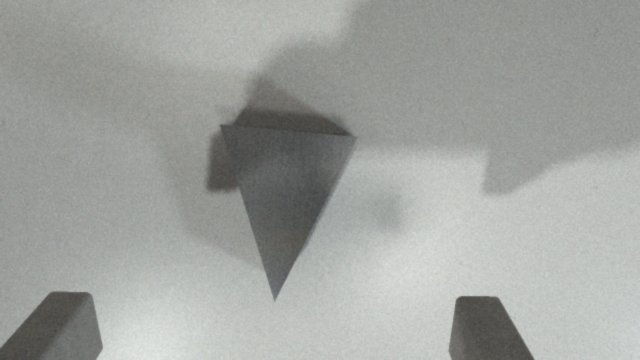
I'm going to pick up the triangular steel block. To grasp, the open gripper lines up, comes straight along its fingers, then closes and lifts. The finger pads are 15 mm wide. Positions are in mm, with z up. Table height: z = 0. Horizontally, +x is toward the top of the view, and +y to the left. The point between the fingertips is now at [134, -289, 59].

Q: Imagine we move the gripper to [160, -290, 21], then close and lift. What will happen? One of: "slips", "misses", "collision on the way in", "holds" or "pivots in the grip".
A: slips

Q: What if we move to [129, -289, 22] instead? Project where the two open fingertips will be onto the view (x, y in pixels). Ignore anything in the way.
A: [152, 287] and [419, 290]

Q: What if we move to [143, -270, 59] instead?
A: [18, 284] and [375, 288]

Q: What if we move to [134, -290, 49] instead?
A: [118, 306] and [444, 309]

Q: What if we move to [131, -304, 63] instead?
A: [153, 340] and [519, 344]

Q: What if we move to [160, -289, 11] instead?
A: [159, 188] and [414, 191]
